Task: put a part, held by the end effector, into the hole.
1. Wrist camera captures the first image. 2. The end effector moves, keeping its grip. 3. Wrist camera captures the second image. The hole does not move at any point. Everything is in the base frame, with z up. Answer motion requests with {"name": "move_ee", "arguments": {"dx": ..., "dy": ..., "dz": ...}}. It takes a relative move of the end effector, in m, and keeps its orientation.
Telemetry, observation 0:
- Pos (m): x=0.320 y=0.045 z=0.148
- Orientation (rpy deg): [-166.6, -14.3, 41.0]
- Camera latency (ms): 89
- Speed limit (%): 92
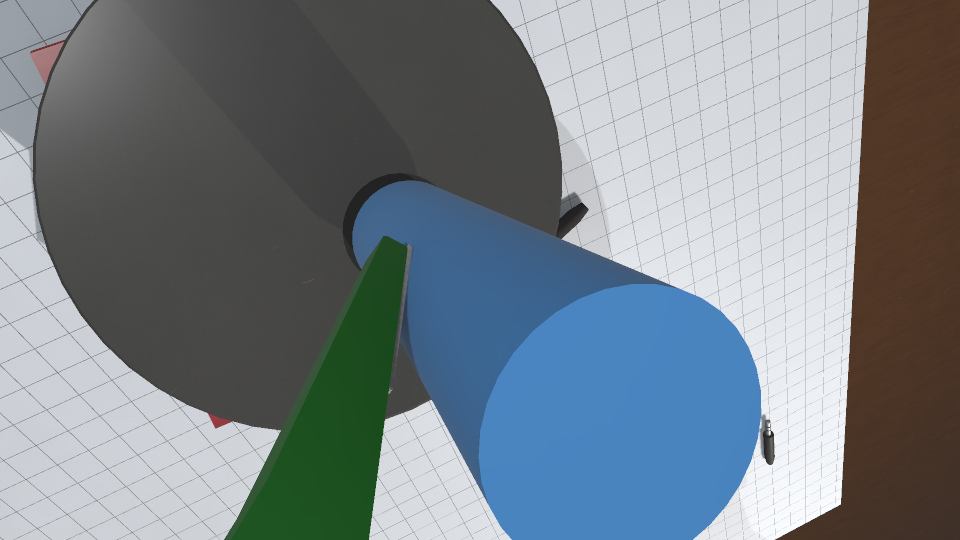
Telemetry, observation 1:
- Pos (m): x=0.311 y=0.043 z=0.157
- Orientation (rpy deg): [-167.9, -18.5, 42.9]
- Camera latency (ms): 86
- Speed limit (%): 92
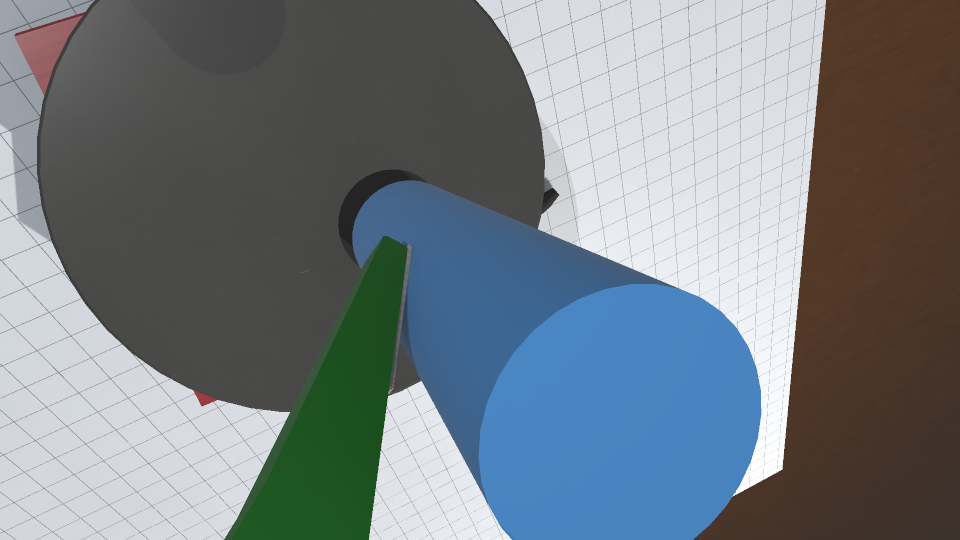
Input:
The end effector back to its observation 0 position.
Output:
{"name": "move_ee", "arguments": {"dx": 0.009, "dy": 0.002, "dz": -0.009}}
